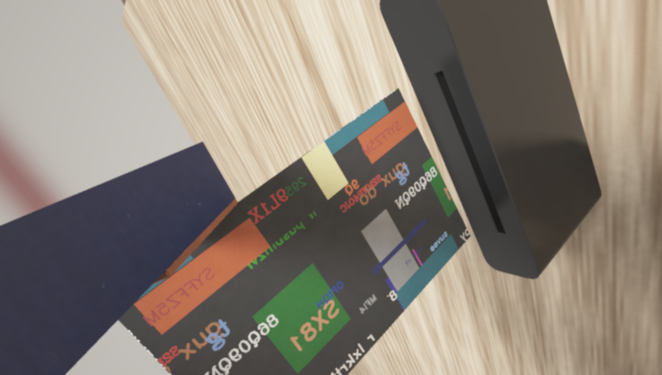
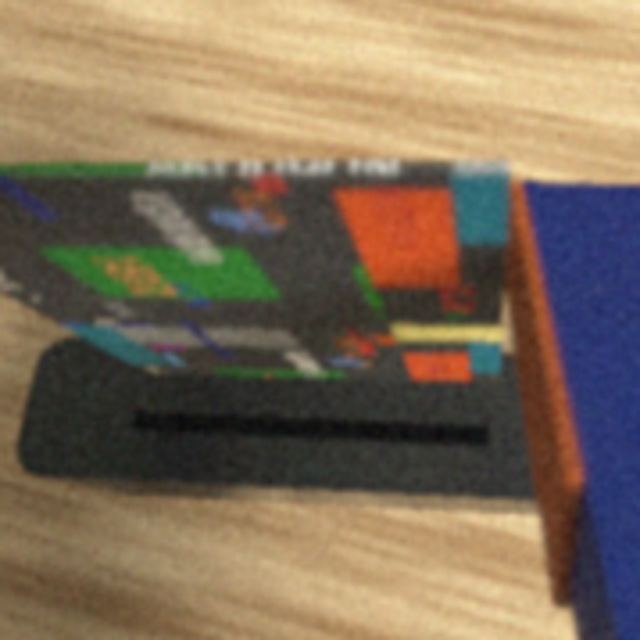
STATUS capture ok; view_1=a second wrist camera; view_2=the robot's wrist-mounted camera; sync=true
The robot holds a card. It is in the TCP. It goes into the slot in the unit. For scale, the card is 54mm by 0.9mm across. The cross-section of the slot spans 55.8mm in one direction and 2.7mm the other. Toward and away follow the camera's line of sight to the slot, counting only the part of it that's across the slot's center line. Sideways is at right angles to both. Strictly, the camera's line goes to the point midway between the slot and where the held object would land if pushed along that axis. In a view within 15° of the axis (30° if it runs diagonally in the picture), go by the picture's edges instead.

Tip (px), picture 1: (436, 167)
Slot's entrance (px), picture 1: (472, 159)
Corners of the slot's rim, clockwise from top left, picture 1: (434, 74), (441, 71), (505, 234), (497, 233)
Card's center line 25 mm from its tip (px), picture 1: (383, 216)
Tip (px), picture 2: (319, 373)
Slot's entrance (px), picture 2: (307, 426)
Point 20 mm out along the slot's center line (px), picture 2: (290, 408)
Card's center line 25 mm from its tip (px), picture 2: (288, 340)
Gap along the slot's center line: 8.4 mm
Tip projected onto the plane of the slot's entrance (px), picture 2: (325, 382)
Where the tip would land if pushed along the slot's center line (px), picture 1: (453, 153)

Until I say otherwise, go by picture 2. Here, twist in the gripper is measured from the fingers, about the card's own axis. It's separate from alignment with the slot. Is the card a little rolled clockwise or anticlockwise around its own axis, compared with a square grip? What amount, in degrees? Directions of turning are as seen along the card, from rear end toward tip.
0 degrees

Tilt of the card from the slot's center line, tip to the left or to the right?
Right

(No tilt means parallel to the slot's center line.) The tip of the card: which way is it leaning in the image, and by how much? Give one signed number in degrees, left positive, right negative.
-3°

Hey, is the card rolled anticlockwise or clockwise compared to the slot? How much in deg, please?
0 degrees

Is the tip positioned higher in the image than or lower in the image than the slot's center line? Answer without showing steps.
Higher

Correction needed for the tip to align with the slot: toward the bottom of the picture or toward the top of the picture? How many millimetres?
6.0 mm down
